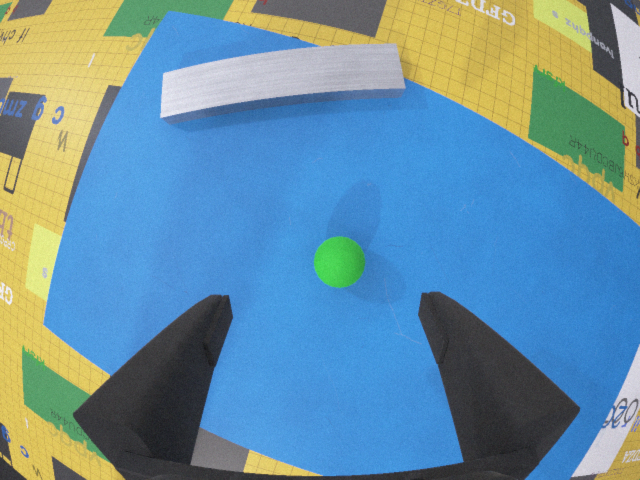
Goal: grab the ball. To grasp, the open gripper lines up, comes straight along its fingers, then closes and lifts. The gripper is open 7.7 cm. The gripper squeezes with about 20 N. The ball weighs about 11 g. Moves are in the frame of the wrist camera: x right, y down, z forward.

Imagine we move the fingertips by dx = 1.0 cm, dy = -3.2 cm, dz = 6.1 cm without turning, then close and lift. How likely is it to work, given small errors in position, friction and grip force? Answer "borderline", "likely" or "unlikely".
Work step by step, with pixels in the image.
Open fingertips: (275, 231) and (406, 229)
Their height above the table: 3.3 cm
Way in: clear.
Between the pads: nothing. They close 0.4 cm to the side of it.
Answer: unlikely
